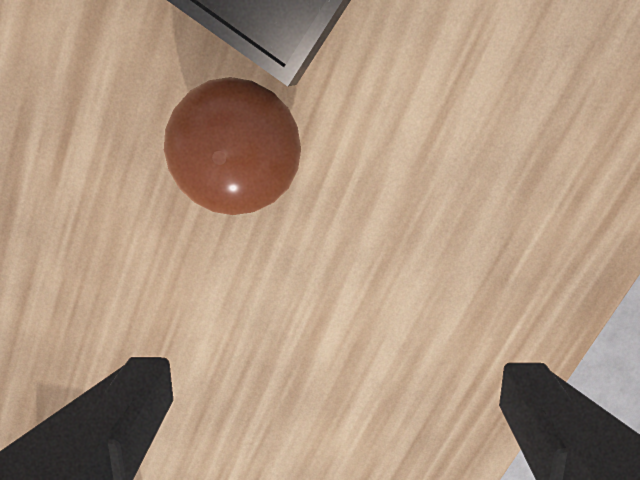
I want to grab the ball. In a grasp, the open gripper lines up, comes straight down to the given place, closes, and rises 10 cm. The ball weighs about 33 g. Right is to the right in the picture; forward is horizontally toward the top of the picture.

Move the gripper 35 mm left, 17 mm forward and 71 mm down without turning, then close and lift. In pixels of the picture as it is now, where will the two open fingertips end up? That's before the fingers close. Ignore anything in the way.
(133, 223) and (343, 225)

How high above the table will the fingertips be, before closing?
31 mm

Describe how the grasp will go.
It slips out as the fingers close.
